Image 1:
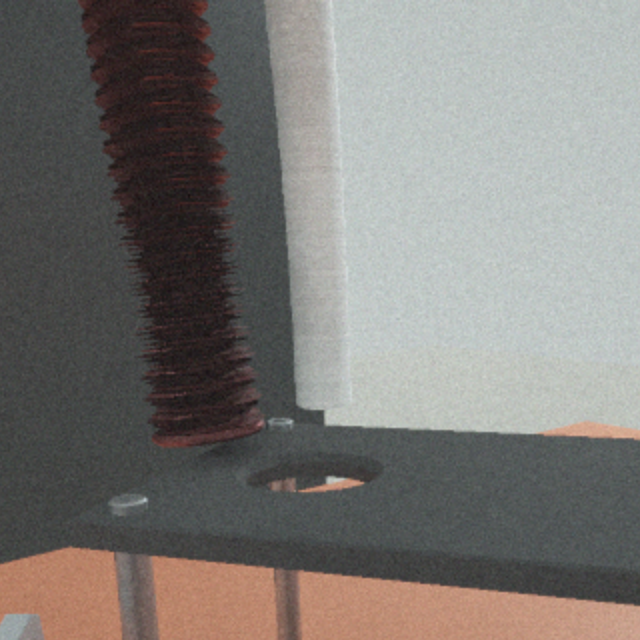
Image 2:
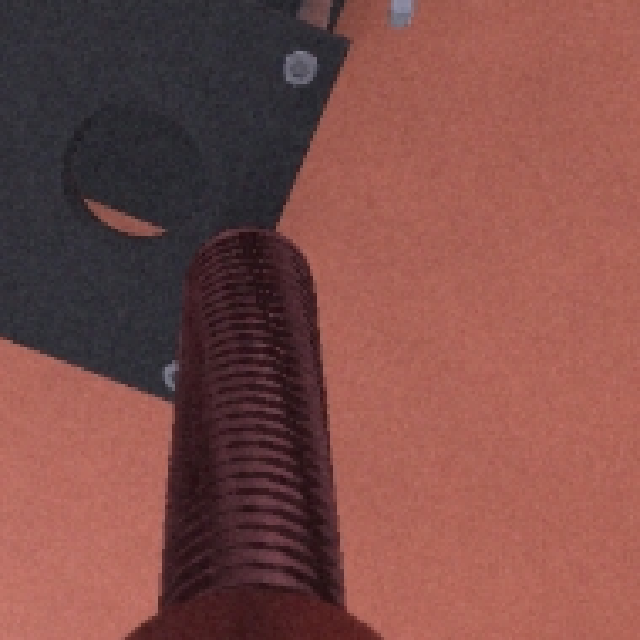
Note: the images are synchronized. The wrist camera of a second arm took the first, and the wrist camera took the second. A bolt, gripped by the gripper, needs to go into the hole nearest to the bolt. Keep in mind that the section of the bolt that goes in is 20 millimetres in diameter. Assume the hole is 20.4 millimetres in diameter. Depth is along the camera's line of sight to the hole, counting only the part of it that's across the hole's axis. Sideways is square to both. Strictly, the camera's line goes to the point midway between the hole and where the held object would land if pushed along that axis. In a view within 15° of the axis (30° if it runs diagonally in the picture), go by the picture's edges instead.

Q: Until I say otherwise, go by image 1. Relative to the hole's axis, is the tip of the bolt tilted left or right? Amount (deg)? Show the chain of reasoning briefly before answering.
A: Tip at [209, 435]
50 mm back along its center line: [162, 127]
If it were straight, that would be at [188, 123]
The difference has a component of 27.1 px left
At about 6.45 px/mm, that's 27.1 / 6.45 = 4.2 mm
Its back end leans asin(4.2 / 50) = 5° that way, so its tip points right
So: right, 5°
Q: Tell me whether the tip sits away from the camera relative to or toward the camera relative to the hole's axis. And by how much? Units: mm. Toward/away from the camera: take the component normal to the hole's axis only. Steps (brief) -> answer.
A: Image 1: tip at [209, 435], hole at [310, 470]
Image 2: tip at [249, 284], hole at [137, 178]
Let g be the gap along the axis, d the offset away from image 1's camera, and s the offset to the right in image 1
s ≈ -15.9 mm
In image 1 it looks 6.6 mm out along the axis: 0.97 g + 0.26 d + 0.02 s = 6.6
In image 2 it looks 6.0 mm out along the axis: 0.31 g + 0.8 d + 0.51 s = 6.0
Solving: g = 2.7 mm, d = 16.6 mm
So: away, 16.6 mm
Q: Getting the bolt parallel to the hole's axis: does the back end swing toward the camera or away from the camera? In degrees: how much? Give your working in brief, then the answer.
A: Tip at [209, 435]
50 mm back along its center line: [162, 127]
If it were straight, that would be at [188, 123]
The difference has a component of 2.4 px away from the camera
At about 1.04 px/mm, that's 2.4 / 1.04 = 2.3 mm
Its back end leans asin(2.3 / 50) = 3° that way, so its tip points toward the camera
So: toward, 3°
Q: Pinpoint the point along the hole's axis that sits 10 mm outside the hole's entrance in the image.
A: [307, 406]
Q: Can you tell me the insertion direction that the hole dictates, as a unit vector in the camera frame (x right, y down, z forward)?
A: [0.03, 0.97, 0.25]
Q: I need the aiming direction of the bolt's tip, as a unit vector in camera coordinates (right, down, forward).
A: [0.11, 0.97, 0.21]
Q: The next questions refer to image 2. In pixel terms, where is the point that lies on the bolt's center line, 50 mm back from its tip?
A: [250, 436]
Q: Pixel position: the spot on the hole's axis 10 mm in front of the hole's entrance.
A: [127, 197]
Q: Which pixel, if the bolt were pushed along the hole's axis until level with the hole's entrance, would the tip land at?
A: [250, 278]
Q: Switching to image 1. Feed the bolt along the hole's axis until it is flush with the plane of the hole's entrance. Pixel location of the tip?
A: [210, 450]
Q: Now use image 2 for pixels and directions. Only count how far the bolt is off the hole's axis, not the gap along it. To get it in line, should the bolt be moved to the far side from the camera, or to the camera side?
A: To the camera side, 8.5 mm.
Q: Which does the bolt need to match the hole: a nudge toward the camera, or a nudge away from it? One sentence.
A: It needs a nudge toward the camera.
